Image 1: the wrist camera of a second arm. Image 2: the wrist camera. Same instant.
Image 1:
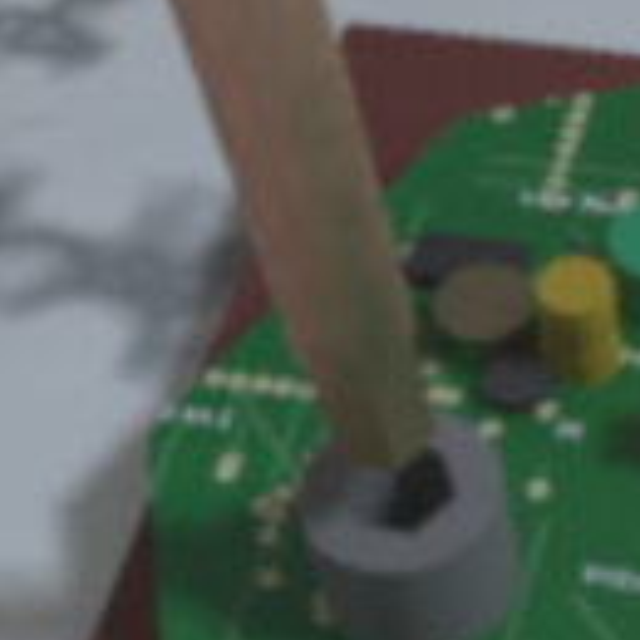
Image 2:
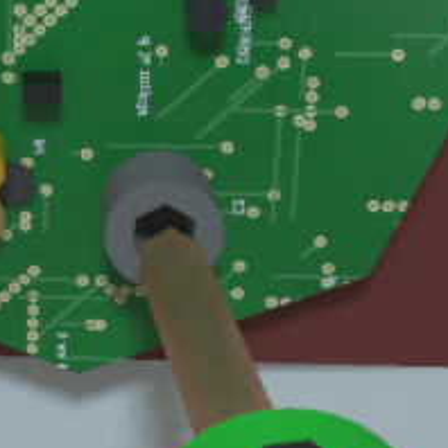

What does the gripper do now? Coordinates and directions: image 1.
Tilt the held hex driver's tail end 4 degrees further from the camera, pivoting on its tip. Then slide it straight in.
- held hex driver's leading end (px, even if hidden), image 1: (383,430)
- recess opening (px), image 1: (398,487)
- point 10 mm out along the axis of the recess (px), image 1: (373,386)
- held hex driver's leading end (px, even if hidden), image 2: (168,257)
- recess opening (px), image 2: (164,235)
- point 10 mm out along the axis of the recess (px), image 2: (171,271)
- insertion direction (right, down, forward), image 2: [0.06, -0.32, 0.94]
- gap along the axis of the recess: 6 mm
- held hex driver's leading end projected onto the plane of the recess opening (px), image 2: (164,236)
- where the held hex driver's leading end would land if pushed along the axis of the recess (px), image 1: (397,488)
